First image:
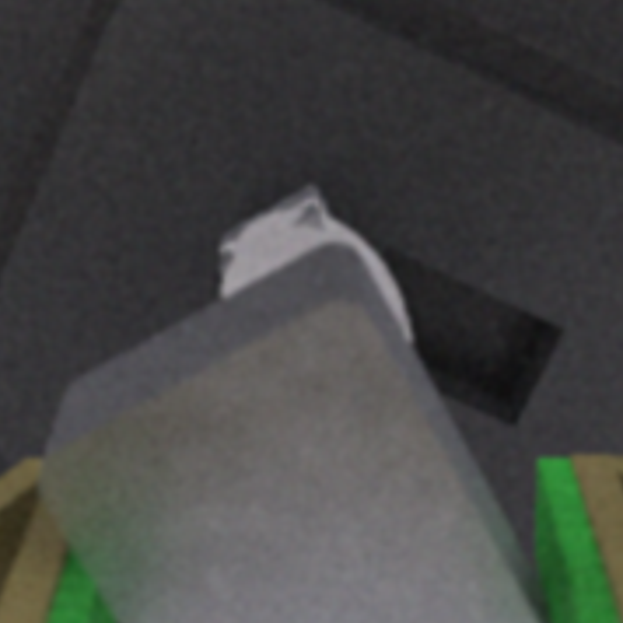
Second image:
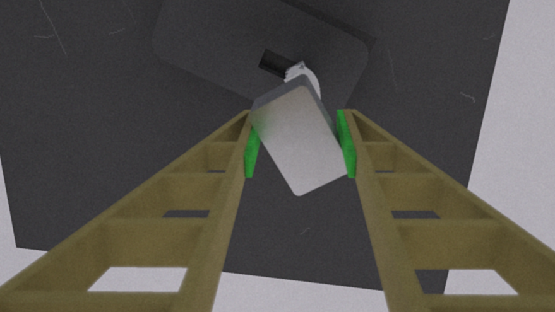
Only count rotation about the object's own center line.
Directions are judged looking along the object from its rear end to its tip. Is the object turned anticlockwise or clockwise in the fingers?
Anticlockwise
